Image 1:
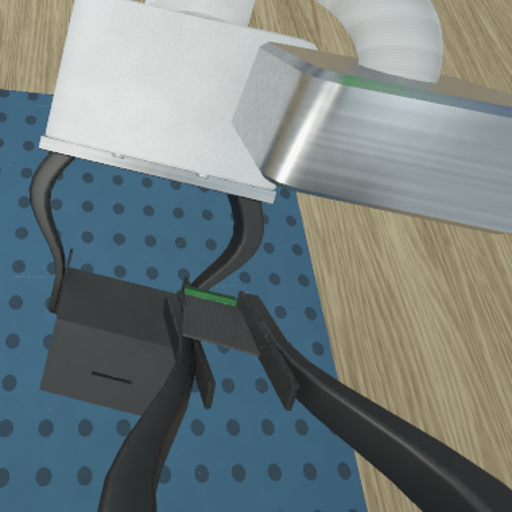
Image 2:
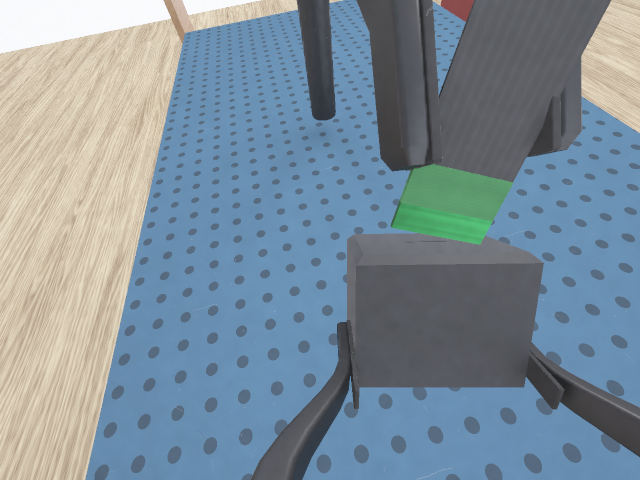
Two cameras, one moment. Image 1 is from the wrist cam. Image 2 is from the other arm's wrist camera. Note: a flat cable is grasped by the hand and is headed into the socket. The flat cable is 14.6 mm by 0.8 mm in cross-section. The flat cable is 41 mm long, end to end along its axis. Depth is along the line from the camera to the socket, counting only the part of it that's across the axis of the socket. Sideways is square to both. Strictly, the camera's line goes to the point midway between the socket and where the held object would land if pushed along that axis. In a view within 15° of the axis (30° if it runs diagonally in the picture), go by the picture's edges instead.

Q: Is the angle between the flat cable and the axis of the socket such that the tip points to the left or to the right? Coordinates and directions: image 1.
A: Right
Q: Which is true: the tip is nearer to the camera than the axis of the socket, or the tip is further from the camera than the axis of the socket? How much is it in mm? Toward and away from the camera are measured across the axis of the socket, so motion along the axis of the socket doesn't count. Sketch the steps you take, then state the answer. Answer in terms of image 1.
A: Image 1: tip at (209, 292), socket at (111, 378)
Image 2: tip at (435, 235), socket at (428, 241)
Let g be the gap along the axis, d the offset away from image 1's camera, and s the offset to the right in image 1
s ≈ 36.1 mm
In image 1 it looks -24.9 mm out along the axis: 0.68 g + 0.72 d - 0.12 s = -24.9
In image 2 it looks 1.0 mm out along the axis: 0.98 g + 0.16 d - 0.15 s = 1.0
Solving: g = 13.3 mm, d = -41.1 mm
Answer: 41.1 mm nearer
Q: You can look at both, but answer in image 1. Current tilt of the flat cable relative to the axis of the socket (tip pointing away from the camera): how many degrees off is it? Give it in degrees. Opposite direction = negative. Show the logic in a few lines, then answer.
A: If it were straight, the flat cable would be seen about 33° from end-on
It's seen about 14° from end-on
Its tail end leans 33 - 14 = 19° nearer to the camera, so its tip points further from the camera
Answer: 19
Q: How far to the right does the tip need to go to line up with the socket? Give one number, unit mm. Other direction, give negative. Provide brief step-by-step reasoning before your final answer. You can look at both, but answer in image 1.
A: Tip at (209, 292), socket at (111, 378)
Gap along the axis ≈ 13.1 mm
Pushed straight in, it lands at (200, 270)
Its miss has a component of 102.8 px to the right
Scale that way ≈ 2.85 px/mm
Offset = 102.8 / 2.85 = 36.1 mm
Answer: -36.1
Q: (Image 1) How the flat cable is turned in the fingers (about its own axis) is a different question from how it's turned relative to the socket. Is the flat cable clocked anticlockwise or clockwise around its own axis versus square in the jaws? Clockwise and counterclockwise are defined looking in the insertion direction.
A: Clockwise
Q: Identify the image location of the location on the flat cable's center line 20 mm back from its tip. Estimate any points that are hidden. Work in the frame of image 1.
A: (213, 312)
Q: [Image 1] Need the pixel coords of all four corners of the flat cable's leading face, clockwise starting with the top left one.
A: (184, 285), (235, 296), (234, 299), (184, 287)
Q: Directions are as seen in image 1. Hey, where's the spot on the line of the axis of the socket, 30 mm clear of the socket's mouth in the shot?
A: (110, 454)
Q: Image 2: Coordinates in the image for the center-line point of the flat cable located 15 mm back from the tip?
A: (482, 133)
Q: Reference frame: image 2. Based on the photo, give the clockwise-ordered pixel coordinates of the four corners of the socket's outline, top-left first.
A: (404, 241), (450, 240), (452, 241), (406, 242)
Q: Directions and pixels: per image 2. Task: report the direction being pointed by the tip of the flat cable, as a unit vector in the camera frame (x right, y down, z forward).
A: [-0.22, 0.87, 0.44]
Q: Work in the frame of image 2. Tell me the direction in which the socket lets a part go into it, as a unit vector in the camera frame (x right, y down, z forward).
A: [0.02, 0.98, 0.22]
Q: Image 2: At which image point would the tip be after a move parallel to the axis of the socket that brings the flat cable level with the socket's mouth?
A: (430, 314)
